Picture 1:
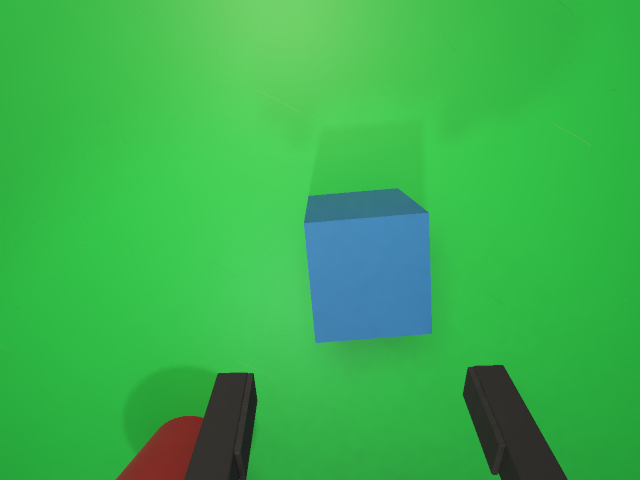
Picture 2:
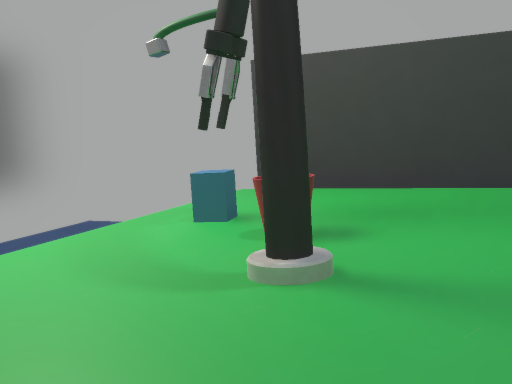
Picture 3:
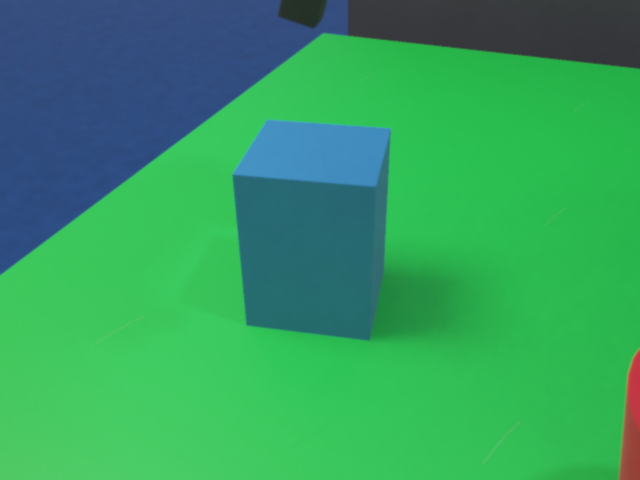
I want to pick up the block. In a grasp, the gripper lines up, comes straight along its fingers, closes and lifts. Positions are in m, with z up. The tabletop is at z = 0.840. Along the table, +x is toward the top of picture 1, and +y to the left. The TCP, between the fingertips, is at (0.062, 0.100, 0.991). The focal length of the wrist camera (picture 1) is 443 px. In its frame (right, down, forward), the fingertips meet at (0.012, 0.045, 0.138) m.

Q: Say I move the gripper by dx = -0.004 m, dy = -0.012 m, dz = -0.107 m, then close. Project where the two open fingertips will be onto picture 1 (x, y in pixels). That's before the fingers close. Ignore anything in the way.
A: (304, 281) and (423, 278)

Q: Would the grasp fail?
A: No.
